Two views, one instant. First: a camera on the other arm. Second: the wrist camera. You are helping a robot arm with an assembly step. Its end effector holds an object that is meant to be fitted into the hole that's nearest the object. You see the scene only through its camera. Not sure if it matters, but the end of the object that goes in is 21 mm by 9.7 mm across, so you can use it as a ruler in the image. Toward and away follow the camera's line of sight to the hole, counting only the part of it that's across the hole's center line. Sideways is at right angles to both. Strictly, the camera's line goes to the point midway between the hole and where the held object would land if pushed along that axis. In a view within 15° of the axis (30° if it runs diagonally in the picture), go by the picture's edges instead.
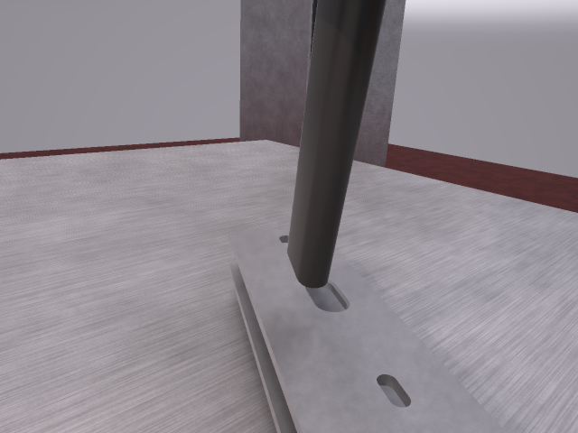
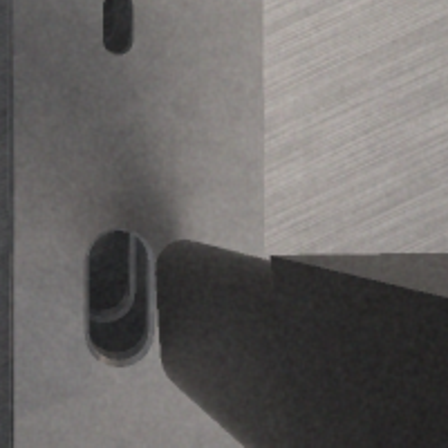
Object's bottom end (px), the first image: (307, 264)
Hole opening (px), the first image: (325, 293)
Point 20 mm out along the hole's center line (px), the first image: (330, 237)
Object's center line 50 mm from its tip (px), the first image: (332, 108)
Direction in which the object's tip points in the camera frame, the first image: [-0.10, 0.82, 0.57]
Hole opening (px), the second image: (119, 297)
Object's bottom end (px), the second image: (189, 314)
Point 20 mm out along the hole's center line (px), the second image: (144, 357)
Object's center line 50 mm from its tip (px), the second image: (331, 393)
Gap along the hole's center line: 12.9 mm
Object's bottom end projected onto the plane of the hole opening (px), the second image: (169, 279)
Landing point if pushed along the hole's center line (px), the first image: (304, 300)
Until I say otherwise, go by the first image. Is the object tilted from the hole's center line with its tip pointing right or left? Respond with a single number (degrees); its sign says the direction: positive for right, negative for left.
-5
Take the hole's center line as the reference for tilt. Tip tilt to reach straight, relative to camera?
16° toward the camera.
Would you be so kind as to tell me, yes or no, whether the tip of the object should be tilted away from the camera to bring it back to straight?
No
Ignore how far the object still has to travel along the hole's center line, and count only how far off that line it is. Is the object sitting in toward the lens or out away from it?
in
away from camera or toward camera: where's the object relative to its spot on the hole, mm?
toward camera, 5.7 mm
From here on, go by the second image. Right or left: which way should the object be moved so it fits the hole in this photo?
left
